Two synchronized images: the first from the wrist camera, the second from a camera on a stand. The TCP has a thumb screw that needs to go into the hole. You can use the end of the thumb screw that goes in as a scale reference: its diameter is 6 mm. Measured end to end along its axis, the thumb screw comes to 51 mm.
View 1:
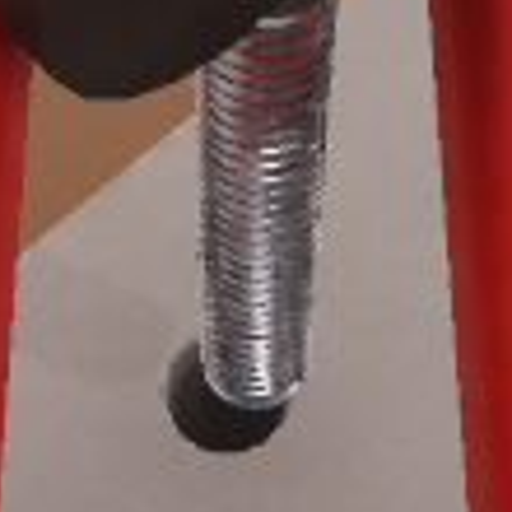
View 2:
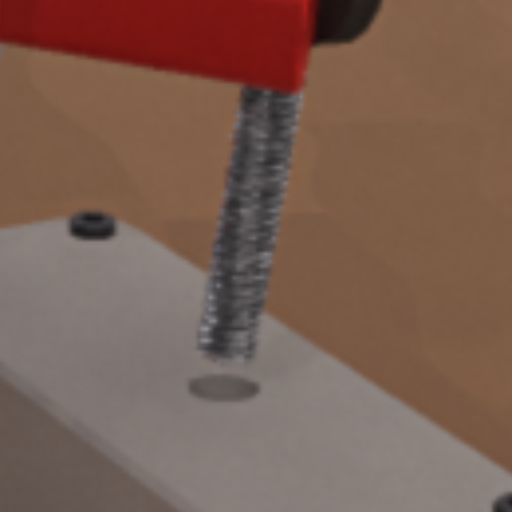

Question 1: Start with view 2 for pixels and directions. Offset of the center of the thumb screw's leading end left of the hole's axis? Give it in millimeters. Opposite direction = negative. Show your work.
Tip at [224, 352], hole at [222, 386]
Gap along the axis ≈ 4.2 mm
Pushed straight in, it lands at [222, 392]
Its miss has a component of 0.4 px right
Scale that way ≈ 10.52 px/mm
Offset = 0.4 / 10.52 = 0.0 mm
Answer: 0.0

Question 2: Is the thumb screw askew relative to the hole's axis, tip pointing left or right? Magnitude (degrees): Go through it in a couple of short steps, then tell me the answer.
Tip at [224, 352]
20 mm back along its center line: [259, 159]
If it were straight, that would be at [234, 155]
The difference has a component of 25.4 px right
At about 10.75 px/mm, that's 25.4 / 10.75 = 2.4 mm
Its back end leans asin(2.4 / 20) = 7° that way, so its tip points left
Answer: 7° left

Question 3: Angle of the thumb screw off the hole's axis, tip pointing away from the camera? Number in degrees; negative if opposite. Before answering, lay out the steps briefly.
Tip at [224, 352]
20 mm back along its center line: [259, 159]
If it were straight, that would be at [234, 155]
The difference has a component of 1.7 px towards the camera
At about 3.78 px/mm, that's 1.7 / 3.78 = 0.4 mm
Its back end leans asin(0.4 / 20) = 1° that way, so its tip points away from the camera
Answer: +1

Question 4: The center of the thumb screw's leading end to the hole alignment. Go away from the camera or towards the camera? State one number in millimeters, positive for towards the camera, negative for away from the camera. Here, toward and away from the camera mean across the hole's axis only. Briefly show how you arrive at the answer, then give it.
View 2: tip at [224, 352], hole at [222, 386]
View 1: tip at [255, 359], hole at [227, 390]
Let g be the gap along the axis, d the offset away from view 2's camera, and s the offset to the right in view 2
s ≈ 0.0 mm
In view 2 it looks 3.2 mm out along the axis: 0.92 g + 0.4 d = 3.2
In view 1 it looks 1.5 mm across the axis (right is positive): -0.99 d - 0.15 s = 1.5
Solving: g = 4.1 mm, d = -1.5 mm
Answer: -1.5

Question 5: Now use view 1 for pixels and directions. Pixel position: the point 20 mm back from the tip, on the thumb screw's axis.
[260, 157]

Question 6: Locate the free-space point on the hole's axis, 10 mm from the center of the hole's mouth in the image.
[227, 325]

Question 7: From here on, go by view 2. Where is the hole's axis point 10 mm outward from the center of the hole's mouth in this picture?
[227, 289]

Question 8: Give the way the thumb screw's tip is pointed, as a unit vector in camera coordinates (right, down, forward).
[-0.13, 0.93, 0.35]

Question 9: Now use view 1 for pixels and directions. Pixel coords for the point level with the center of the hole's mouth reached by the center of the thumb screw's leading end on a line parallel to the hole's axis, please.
[254, 385]
